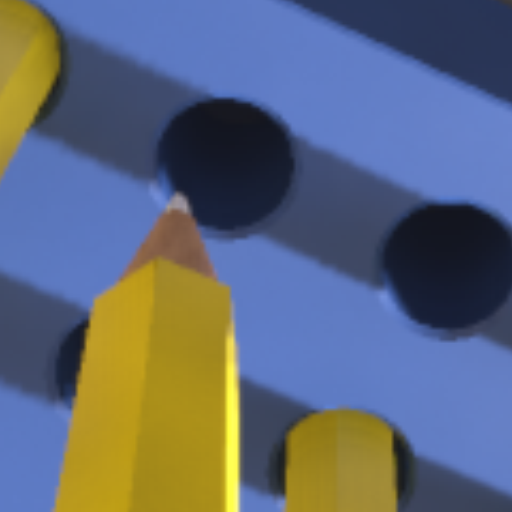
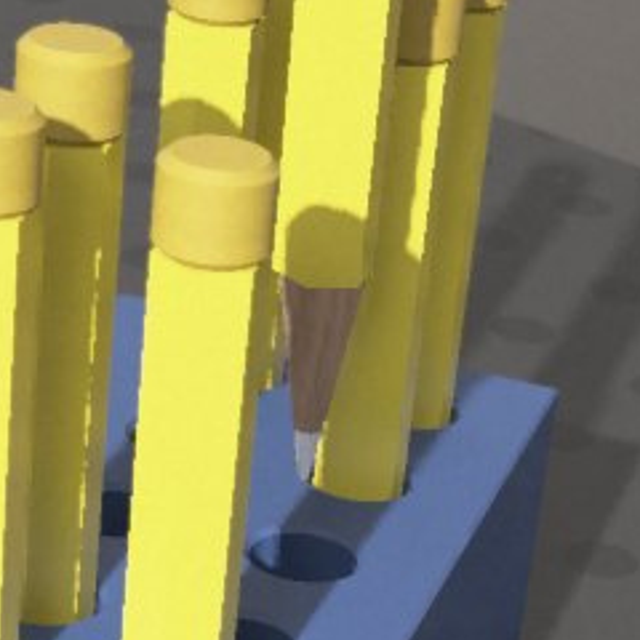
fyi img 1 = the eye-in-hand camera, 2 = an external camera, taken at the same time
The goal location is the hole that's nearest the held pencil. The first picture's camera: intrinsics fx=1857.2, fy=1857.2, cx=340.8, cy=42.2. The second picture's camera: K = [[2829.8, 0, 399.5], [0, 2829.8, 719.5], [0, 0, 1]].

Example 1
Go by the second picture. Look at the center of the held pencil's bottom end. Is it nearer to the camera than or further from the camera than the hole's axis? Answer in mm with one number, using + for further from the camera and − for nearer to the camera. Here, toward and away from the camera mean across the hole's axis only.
3.2

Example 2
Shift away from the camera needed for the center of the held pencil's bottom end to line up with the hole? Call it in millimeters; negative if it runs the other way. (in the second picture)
-3.2

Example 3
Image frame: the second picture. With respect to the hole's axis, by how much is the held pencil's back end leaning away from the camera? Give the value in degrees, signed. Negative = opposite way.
-3

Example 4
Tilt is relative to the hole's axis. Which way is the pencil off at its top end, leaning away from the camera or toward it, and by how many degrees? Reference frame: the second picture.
Toward the camera, 3°

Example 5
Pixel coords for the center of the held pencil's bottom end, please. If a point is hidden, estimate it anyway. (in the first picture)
(178, 200)

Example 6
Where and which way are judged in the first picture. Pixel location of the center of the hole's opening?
(223, 167)

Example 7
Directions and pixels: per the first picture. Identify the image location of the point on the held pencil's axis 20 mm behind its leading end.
(168, 299)

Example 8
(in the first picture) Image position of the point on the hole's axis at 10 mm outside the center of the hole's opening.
(216, 206)

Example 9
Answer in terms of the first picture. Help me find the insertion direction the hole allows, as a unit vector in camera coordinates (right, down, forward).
[0.00, -0.26, 0.97]

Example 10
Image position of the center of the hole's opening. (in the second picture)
(303, 552)

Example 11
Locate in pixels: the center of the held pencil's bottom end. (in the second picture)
(303, 477)

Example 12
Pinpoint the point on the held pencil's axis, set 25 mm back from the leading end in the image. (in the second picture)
(323, 267)

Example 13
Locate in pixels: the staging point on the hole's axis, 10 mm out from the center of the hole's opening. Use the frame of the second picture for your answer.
(312, 471)

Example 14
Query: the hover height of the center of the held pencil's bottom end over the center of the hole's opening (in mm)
7.6

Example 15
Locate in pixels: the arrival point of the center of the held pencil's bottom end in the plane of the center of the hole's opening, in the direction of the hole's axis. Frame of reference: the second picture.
(296, 538)

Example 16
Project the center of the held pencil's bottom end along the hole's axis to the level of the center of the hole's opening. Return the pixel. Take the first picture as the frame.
(185, 170)

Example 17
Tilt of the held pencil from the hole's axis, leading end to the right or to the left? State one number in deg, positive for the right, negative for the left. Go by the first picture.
-3
